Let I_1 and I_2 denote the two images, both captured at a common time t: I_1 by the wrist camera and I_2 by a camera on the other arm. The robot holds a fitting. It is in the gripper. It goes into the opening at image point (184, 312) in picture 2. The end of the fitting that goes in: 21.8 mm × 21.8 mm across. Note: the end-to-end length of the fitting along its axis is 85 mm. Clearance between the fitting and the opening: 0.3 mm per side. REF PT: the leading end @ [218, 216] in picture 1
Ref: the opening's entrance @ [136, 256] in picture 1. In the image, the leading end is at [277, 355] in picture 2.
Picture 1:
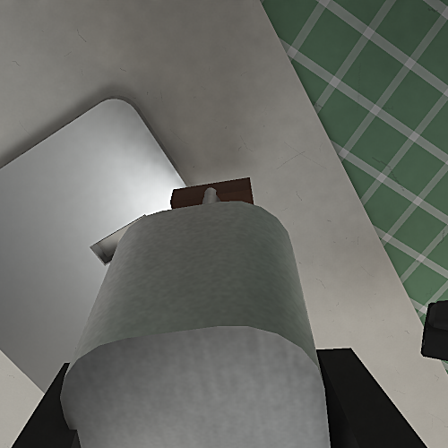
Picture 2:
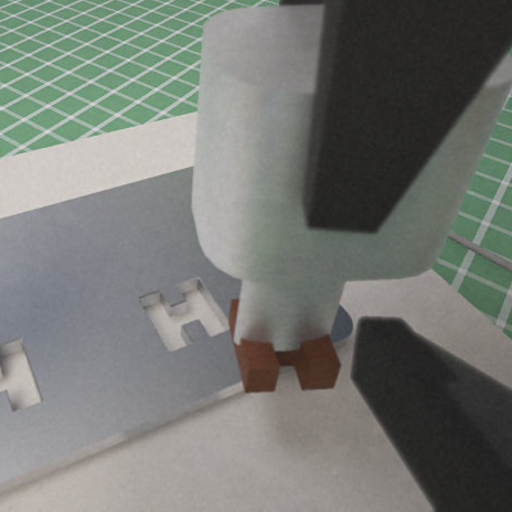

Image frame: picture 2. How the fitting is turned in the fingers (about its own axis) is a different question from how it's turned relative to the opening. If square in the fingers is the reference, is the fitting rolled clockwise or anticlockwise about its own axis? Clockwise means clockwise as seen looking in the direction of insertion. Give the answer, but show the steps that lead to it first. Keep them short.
Across its leading end, its midline runs from [237, 357] to [316, 353]
Square in the fingers, that would run from [236, 352] to [318, 358]
So it's rolled about 8° anticlockwise
Final answer: anticlockwise
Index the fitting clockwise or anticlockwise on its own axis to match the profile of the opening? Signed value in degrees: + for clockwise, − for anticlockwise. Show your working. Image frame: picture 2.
Across its leading end, its midline runs from [237, 357] to [316, 353]
Matched to the opening, that would run from [243, 369] to [310, 342]
So it's rolled about 21° clockwise
Final answer: -21
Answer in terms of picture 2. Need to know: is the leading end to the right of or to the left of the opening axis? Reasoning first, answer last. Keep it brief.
Leading end at [277, 355], opening at [184, 312]
Gap along the axis ≈ 21.5 mm
Pushed straight in, it lands at [264, 399]
Its miss has a component of 94.2 px to the right
Scale that way ≈ 3.38 px/mm
Offset = 94.2 / 3.38 = 27.9 mm
Final answer: right
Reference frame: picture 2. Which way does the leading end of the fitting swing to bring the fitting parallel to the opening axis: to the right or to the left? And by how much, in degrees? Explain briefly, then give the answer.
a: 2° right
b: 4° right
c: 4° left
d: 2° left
Leading end at [277, 355]
30 mm back along its center line: [295, 273]
If it were straight, that would be at [300, 278]
The difference has a component of 4.8 px to the left
At about 4.62 px/mm, that's 4.8 / 4.62 = 1.0 mm
Its rear end leans asin(1.0 / 30) = 2° that way, so its leading end points to the right
Final answer: d
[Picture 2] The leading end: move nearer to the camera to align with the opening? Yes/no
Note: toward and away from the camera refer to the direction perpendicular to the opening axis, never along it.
no
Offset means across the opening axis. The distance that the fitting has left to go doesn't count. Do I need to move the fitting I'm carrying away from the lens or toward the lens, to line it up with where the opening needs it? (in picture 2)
I need to move it away from the lens.
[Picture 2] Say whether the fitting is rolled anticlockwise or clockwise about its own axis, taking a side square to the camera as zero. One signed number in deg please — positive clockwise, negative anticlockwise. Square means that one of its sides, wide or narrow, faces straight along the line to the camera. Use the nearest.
-24
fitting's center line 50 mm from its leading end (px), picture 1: [213, 318]
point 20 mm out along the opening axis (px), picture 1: [129, 286]
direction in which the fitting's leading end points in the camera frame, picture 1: [0.02, -0.49, 0.87]
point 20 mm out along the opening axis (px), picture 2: [189, 270]
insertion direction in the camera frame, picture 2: [-0.01, 0.77, 0.64]
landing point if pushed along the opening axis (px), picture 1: [216, 190]
